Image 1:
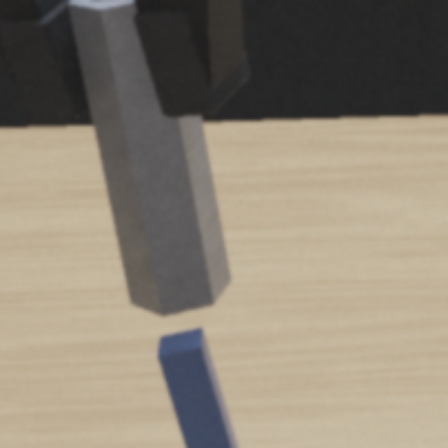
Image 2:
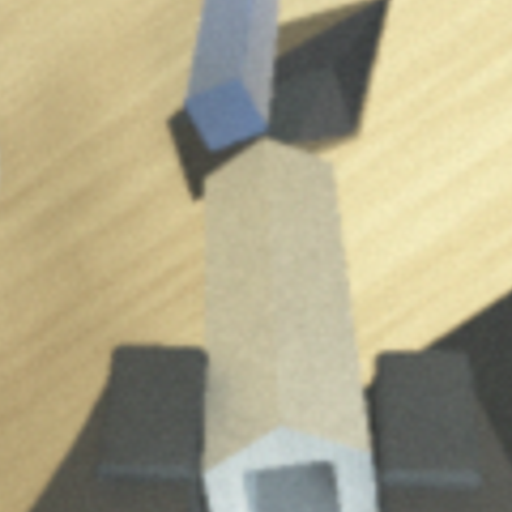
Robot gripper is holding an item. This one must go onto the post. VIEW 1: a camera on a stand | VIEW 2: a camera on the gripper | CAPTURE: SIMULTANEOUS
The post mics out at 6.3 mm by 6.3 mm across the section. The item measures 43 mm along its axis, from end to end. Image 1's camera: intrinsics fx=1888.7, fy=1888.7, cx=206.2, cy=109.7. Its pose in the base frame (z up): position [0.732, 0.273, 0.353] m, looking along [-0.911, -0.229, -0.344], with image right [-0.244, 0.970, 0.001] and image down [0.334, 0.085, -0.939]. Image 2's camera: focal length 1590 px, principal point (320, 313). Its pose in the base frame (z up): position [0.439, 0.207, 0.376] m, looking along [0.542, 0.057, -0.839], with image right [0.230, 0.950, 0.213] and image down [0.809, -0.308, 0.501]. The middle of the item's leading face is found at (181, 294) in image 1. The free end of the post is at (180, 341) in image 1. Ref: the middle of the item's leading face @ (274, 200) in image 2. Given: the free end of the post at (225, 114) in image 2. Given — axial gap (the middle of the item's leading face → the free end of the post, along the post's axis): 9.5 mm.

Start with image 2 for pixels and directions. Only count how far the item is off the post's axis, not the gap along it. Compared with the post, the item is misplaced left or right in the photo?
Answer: Right
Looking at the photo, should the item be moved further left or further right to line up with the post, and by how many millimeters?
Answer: Further left, 5.7 mm
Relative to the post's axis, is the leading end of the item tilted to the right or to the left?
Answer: left
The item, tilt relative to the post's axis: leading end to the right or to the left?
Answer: left
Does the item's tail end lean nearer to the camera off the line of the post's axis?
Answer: yes
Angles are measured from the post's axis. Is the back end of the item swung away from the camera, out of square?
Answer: No
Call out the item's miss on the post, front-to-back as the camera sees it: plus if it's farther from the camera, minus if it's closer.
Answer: +3.1 mm
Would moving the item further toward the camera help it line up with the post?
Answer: Yes
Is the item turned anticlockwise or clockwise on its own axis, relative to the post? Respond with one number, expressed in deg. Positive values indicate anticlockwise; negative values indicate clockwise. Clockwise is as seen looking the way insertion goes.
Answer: -17.6
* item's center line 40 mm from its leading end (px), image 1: (126, 11)
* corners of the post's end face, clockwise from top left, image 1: (159, 336), (203, 326), (201, 347), (156, 357)
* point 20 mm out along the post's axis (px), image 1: (140, 212)
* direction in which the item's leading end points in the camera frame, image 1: [0.17, 0.93, 0.33]
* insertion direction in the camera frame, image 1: [0.26, 0.91, 0.32]
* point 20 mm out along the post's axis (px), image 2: (208, 228)
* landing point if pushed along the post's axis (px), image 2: (279, 148)
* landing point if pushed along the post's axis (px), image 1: (200, 355)
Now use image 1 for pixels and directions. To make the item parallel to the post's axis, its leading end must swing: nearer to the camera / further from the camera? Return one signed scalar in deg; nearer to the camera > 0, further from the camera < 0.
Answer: 0.9
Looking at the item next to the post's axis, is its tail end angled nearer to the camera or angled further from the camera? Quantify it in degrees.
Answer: nearer, 0.9°
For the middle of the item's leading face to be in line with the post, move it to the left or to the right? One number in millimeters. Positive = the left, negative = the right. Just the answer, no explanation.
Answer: 2.1
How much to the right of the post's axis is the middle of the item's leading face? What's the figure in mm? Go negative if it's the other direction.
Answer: 2.1
